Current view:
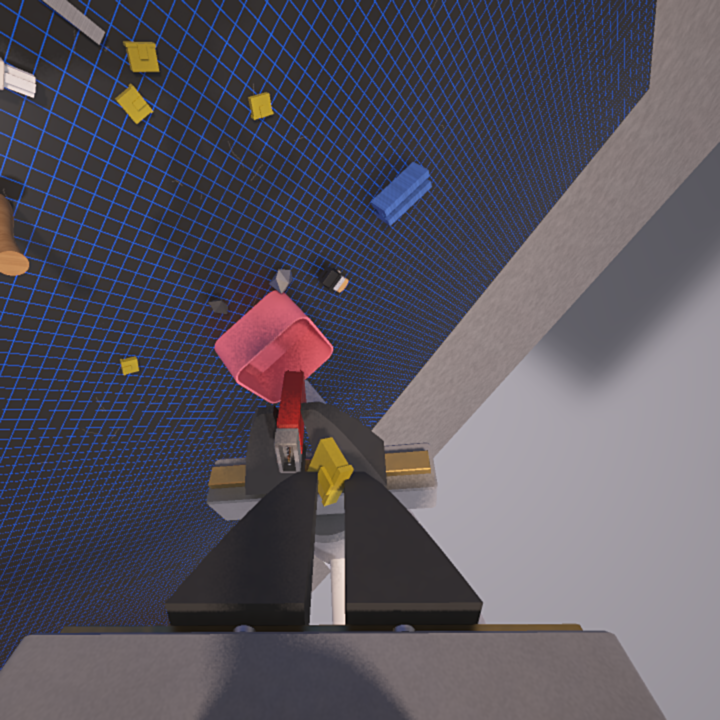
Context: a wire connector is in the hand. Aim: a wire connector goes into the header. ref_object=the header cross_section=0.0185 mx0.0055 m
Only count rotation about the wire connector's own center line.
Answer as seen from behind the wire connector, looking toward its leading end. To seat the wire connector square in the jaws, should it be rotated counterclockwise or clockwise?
Counterclockwise
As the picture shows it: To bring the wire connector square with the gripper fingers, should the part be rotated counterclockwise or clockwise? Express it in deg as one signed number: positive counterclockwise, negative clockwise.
+20
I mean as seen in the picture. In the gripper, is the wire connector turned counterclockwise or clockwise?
Clockwise
